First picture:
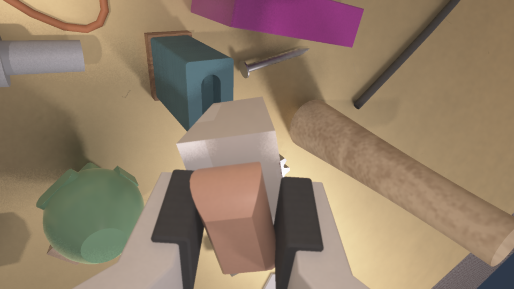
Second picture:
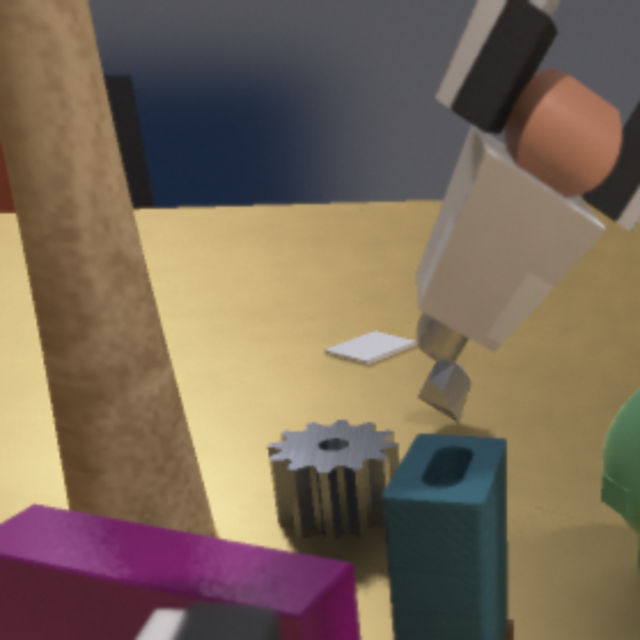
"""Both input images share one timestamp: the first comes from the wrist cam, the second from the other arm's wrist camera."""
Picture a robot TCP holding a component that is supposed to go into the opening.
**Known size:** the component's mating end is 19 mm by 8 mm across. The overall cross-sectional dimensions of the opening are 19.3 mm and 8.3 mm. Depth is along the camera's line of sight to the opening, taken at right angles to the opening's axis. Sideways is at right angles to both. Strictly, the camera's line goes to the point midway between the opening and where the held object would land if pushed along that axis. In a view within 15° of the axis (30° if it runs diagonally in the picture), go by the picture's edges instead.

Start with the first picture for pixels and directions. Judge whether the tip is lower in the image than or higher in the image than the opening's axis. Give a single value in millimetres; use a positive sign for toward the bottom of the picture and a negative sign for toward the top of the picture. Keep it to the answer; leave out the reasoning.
-1.4
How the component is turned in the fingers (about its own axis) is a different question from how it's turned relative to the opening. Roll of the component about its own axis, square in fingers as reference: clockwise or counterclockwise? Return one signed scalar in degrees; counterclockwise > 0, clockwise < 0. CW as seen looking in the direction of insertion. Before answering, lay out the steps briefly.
Across its tip, its midline runs from x=235, y=122 to x=256, y=119
Square in the fingers, that would run from x=235, y=120 to x=256, y=121
So it's rolled about 14° counterclockwise
Answer: 14
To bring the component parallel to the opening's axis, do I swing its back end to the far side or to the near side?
Far side
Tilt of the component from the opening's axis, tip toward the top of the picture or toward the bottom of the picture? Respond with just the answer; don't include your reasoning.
Up
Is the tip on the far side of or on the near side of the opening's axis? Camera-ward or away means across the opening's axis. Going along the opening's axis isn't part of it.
Far side
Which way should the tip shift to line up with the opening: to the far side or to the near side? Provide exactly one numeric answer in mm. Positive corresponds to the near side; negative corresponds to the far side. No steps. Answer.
1.3
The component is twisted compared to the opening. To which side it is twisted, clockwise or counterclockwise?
Counterclockwise
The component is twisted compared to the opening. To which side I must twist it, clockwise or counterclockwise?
Clockwise
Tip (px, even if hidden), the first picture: x=246, y=121
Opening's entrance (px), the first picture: x=211, y=98
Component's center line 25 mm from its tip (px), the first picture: x=242, y=167
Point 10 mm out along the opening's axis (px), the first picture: x=222, y=106
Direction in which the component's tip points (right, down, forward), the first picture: [0.01, -0.59, 0.81]
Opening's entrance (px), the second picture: x=448, y=465
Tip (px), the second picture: x=433, y=345
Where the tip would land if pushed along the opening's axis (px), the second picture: x=438, y=465
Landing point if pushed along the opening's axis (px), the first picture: x=215, y=97
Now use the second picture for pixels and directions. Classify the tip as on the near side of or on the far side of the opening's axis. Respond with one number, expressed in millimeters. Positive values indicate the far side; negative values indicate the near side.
0.3
